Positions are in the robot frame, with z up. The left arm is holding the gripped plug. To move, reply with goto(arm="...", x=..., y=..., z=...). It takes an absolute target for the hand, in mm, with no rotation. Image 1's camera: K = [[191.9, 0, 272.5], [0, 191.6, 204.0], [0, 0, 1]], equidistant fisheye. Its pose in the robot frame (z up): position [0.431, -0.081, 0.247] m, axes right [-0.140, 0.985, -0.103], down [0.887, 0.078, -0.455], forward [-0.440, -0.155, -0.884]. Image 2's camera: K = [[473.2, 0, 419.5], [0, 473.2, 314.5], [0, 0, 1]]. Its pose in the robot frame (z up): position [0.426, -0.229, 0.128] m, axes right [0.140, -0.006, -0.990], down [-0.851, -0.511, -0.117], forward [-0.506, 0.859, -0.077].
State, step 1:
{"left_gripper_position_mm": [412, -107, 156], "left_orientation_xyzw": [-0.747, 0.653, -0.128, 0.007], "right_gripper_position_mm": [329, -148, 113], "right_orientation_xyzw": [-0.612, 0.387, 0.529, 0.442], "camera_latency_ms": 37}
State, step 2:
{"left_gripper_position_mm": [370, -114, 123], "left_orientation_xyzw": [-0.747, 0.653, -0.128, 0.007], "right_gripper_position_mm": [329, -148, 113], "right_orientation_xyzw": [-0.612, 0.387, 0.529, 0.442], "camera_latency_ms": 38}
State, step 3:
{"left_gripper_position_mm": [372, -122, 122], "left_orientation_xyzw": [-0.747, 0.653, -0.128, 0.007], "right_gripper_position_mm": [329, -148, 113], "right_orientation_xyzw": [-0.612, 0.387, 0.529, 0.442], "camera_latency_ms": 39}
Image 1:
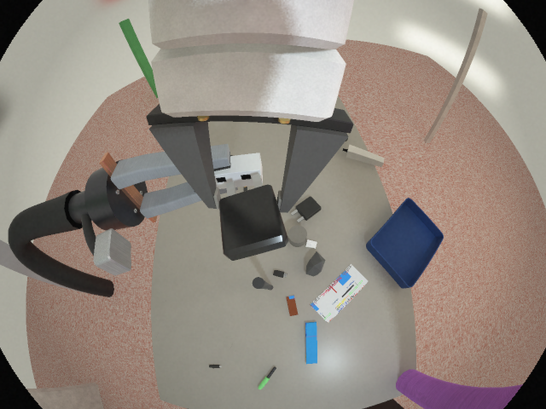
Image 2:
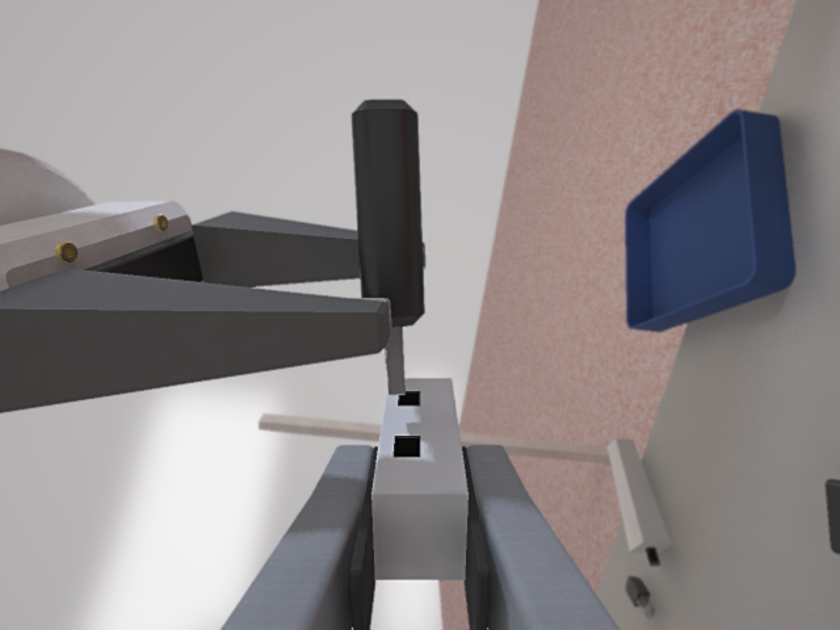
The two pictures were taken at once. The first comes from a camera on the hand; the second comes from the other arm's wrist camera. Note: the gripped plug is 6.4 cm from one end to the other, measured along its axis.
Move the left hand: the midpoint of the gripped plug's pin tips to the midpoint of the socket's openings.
goto(arm="left", x=368, y=-133, z=118)

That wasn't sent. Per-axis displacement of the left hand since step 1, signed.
[-40, -15, -34]
